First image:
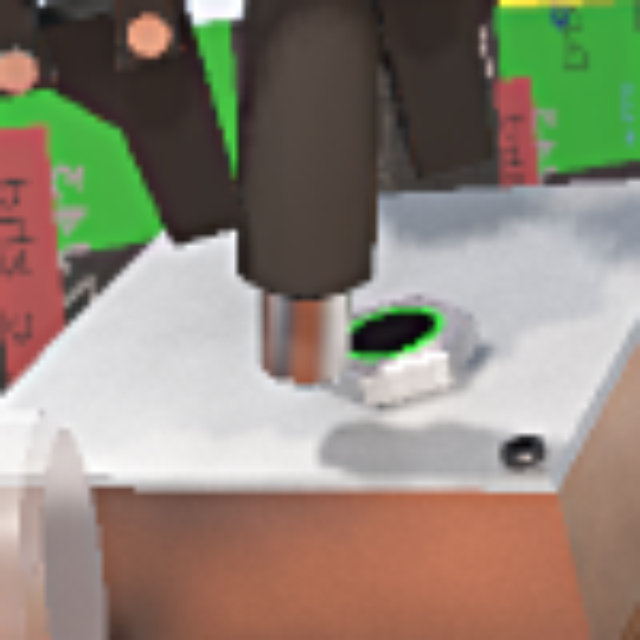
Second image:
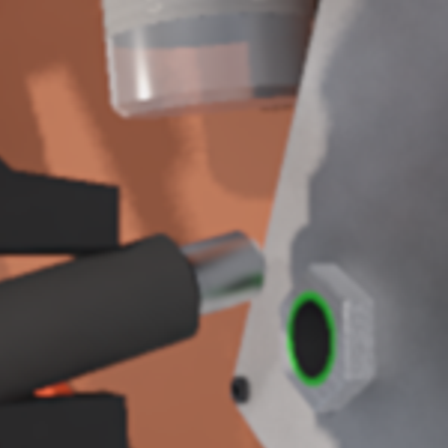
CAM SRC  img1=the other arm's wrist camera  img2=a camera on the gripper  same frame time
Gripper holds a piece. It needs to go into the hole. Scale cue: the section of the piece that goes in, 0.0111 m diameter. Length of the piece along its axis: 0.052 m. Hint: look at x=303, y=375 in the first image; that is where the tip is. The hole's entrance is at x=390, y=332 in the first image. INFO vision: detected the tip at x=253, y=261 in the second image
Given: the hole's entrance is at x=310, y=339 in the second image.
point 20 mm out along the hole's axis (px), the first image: x=354, y=191
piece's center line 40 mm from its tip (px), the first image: x=310, y=59
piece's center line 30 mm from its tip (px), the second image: x=74, y=318
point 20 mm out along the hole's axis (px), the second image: x=182, y=345
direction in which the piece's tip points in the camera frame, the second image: [0.85, -0.31, 0.43]
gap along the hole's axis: 0.30 cm
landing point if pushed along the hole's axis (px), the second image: x=270, y=261
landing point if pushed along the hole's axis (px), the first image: x=309, y=397
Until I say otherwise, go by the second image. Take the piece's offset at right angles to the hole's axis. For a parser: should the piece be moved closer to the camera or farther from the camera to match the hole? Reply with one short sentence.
It should be moved closer to the camera.
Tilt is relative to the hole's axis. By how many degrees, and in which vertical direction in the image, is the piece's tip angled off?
15° up
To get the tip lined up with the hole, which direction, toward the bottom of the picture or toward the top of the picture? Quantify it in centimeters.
down, 1.19 cm
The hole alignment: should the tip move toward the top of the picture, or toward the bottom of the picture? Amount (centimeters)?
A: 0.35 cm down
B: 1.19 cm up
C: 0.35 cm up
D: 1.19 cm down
D
